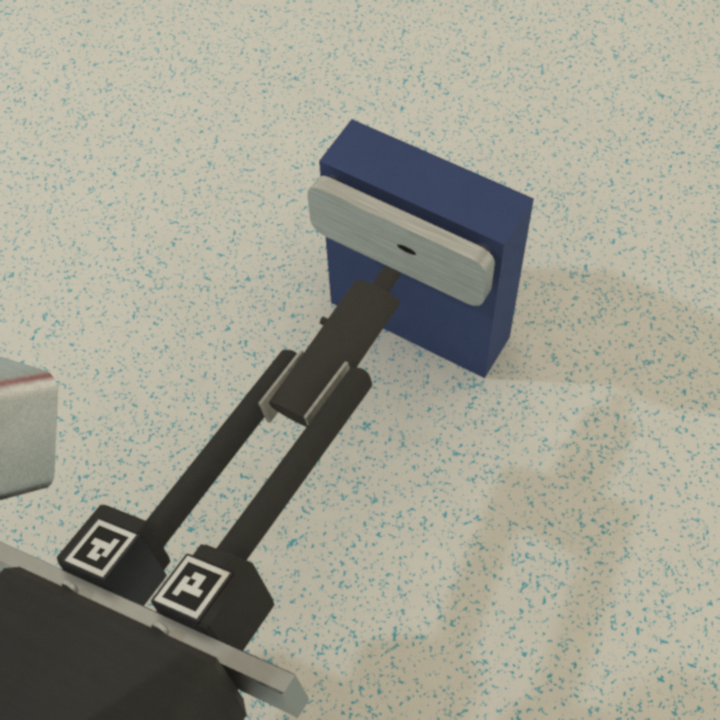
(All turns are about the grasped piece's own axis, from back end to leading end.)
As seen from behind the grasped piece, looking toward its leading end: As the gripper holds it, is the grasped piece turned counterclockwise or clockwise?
clockwise
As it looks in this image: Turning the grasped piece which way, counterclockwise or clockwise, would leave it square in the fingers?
counterclockwise
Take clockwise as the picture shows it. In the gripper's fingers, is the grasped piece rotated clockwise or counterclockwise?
clockwise
